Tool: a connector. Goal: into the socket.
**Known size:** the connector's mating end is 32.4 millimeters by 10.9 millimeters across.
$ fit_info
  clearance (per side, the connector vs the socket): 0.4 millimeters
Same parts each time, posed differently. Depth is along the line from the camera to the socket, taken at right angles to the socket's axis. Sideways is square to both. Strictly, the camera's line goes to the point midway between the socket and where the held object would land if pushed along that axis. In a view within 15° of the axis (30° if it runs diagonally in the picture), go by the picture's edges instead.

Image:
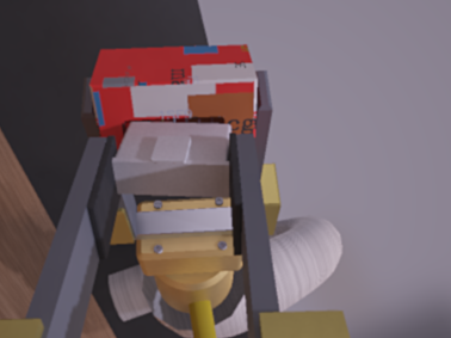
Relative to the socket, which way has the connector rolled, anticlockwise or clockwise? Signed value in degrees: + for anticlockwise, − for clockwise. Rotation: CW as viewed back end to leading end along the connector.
0
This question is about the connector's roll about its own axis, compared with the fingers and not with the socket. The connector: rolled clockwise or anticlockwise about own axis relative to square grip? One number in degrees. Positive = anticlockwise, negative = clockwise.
0
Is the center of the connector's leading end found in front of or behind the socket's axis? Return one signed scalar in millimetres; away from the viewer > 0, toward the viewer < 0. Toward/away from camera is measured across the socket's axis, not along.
-0.3
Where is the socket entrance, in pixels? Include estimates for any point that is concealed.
(174, 134)

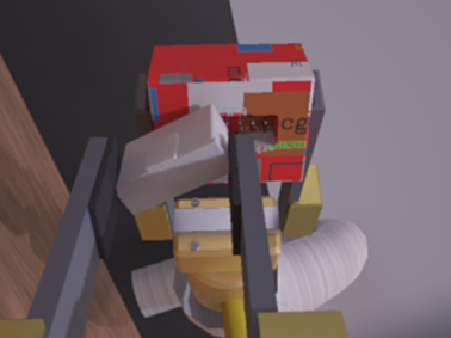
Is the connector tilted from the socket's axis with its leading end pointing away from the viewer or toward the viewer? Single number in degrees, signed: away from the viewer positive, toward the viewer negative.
0
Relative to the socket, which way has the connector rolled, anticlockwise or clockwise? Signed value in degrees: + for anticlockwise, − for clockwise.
27
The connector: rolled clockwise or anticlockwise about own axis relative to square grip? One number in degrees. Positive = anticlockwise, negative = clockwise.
27
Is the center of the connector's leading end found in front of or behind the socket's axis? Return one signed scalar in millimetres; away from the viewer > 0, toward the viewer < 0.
1.1
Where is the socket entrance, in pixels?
(227, 131)

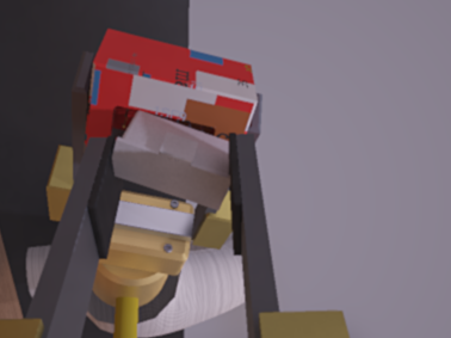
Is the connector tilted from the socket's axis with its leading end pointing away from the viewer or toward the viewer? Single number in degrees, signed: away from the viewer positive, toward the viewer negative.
5
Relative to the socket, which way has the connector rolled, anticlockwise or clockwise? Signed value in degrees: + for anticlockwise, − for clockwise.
-4
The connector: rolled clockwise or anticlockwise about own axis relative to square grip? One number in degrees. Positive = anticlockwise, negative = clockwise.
-20
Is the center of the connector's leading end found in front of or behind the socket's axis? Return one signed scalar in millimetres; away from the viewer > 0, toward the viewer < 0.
0.9
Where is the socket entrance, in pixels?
(162, 132)

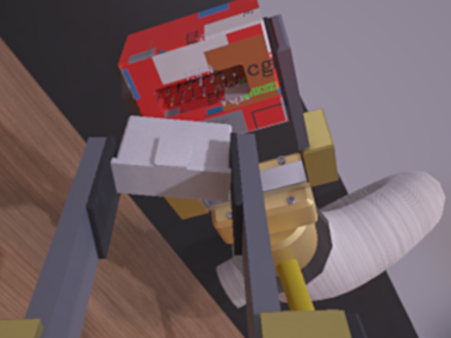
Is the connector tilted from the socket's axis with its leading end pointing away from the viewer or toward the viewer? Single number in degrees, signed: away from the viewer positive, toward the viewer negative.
-6
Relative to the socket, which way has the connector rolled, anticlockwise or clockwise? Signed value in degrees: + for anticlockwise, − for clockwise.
-21
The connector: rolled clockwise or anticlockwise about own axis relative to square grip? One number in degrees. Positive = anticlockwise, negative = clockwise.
-5
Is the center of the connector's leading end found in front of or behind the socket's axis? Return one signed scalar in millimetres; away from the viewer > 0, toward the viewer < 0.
3.7
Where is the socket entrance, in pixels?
(202, 91)

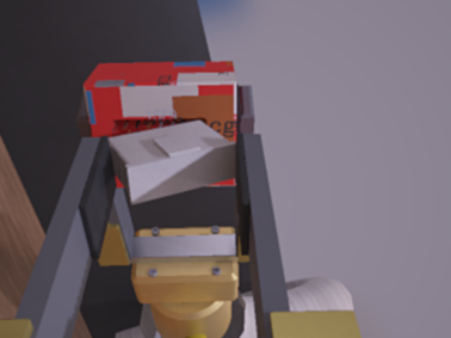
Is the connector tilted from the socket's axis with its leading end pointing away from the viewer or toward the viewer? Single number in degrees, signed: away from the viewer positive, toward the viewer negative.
8
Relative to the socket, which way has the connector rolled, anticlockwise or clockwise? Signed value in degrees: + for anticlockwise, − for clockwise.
0
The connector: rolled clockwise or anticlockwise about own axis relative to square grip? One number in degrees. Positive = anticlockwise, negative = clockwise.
0
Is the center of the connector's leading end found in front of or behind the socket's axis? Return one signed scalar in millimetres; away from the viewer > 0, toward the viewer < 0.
-2.2
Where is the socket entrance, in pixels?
(160, 134)

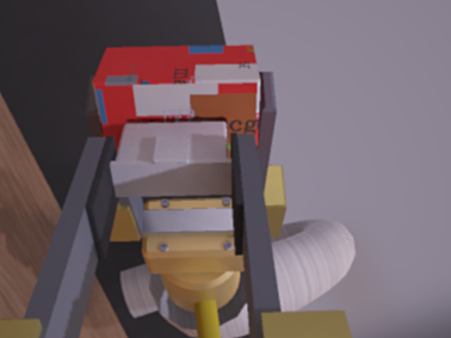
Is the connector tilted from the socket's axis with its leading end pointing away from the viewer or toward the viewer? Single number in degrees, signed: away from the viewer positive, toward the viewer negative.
0
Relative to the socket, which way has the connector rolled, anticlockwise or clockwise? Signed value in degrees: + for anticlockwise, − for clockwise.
0
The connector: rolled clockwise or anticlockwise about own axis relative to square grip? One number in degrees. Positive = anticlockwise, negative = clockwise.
0
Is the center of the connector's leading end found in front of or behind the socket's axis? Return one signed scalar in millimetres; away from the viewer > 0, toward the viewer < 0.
0.0
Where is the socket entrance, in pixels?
(176, 133)

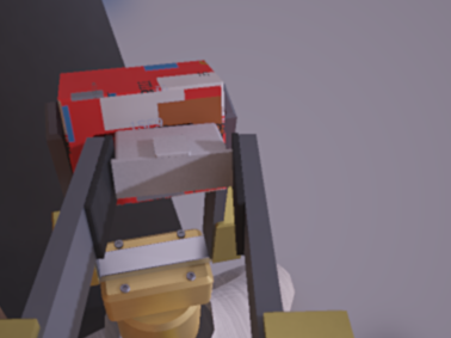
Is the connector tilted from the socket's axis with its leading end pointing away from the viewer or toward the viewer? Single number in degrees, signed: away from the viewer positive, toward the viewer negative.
1
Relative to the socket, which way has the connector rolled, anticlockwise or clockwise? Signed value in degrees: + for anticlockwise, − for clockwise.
-1
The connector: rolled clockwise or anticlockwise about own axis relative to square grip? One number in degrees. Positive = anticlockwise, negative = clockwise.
0
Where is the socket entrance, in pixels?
(146, 145)

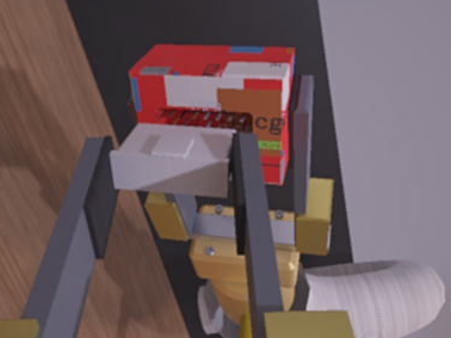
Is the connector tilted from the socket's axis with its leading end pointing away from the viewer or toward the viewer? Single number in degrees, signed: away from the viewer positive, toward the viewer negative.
5
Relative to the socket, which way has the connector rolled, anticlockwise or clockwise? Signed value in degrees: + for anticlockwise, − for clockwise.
-2
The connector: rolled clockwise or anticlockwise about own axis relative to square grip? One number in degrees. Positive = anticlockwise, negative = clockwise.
-1
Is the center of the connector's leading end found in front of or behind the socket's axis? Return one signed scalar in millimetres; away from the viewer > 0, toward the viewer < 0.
3.1
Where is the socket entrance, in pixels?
(204, 126)
